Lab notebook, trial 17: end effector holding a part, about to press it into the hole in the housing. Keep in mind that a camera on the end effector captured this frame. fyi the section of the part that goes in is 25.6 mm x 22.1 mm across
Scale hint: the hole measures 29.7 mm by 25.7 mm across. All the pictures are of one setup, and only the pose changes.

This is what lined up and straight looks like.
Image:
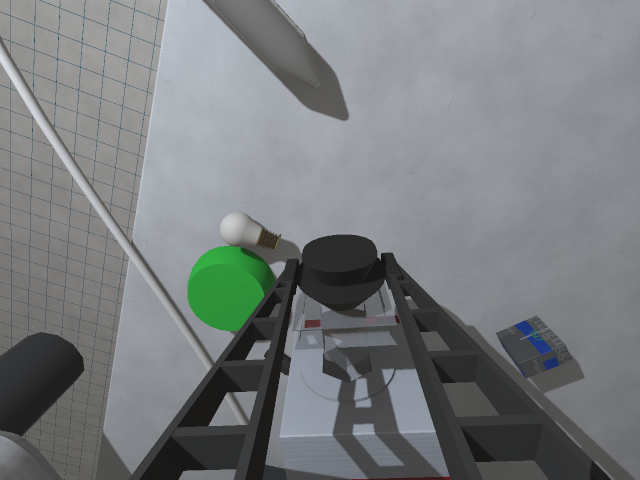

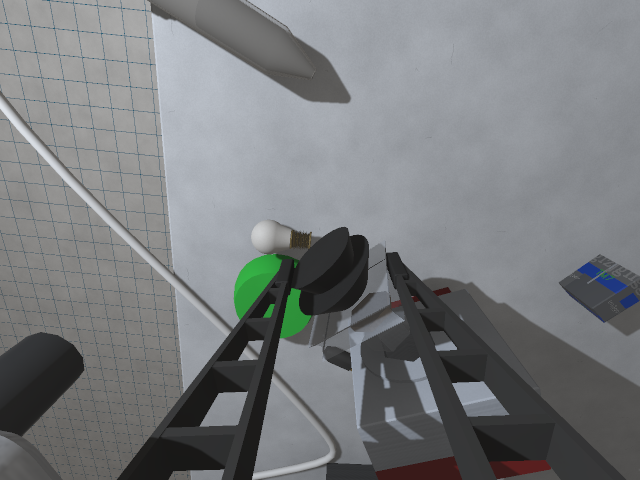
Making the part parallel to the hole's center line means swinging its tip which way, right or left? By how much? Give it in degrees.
Left, 21°

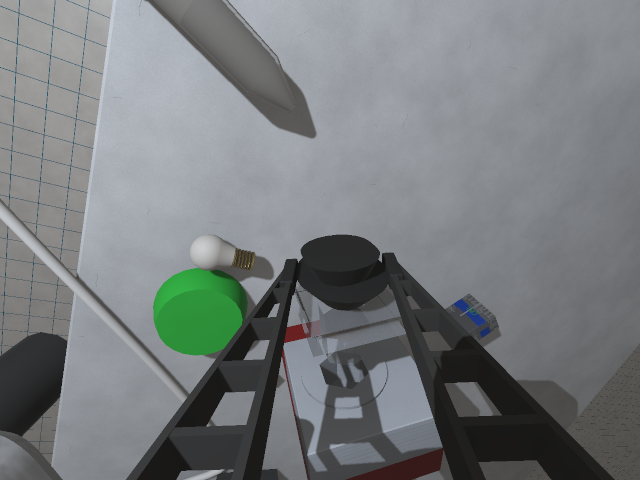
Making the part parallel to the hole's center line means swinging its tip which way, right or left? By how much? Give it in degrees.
Left, 2°
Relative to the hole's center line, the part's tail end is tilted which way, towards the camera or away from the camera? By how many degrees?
Away, 4°

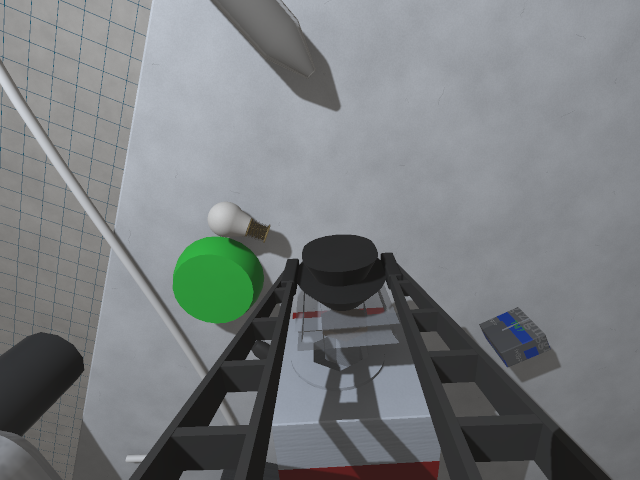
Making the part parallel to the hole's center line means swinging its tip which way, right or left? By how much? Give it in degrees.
Left, 2°
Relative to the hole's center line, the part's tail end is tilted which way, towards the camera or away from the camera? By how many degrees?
Away, 1°

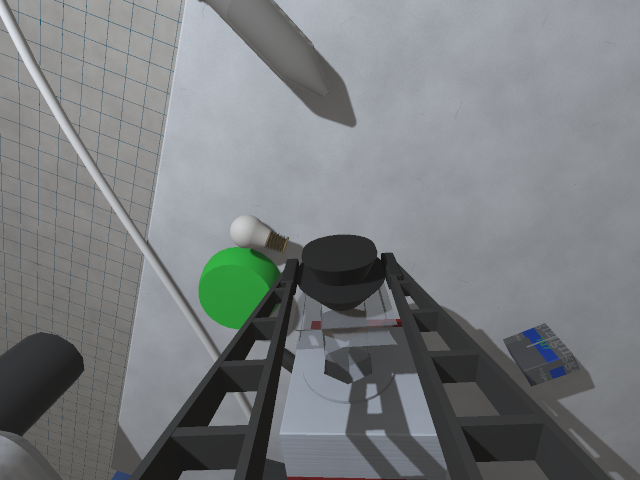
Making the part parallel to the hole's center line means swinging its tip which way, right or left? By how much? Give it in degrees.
0°
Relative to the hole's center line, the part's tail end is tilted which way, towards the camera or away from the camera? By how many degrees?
Away, 1°

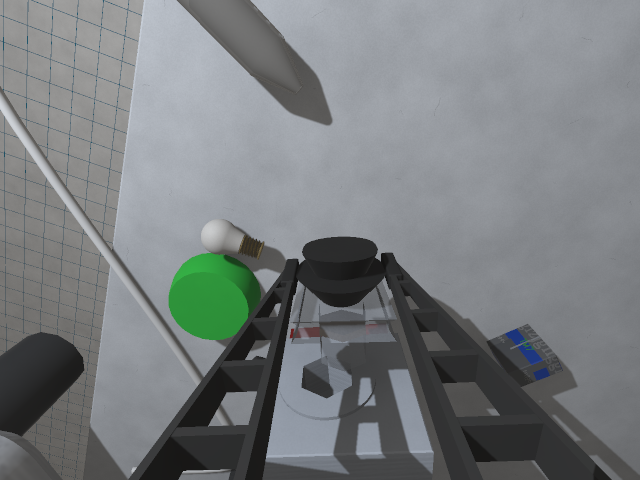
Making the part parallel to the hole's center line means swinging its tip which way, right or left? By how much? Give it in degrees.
Right, 2°
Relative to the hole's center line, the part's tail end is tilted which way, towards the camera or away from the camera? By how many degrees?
Away, 7°

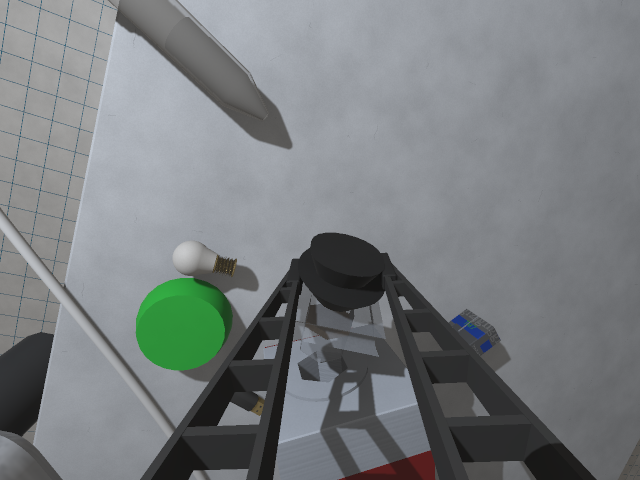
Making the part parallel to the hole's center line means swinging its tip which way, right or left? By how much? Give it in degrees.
Right, 18°
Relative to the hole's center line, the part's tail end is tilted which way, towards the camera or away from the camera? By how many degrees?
Towards, 11°

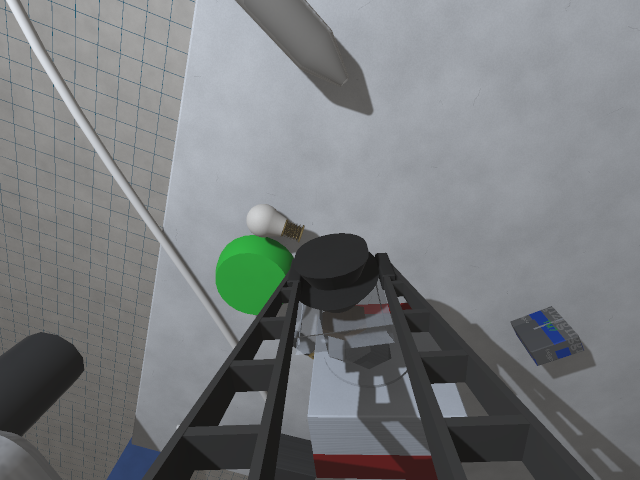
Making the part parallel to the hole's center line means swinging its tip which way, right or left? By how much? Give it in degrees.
Left, 6°
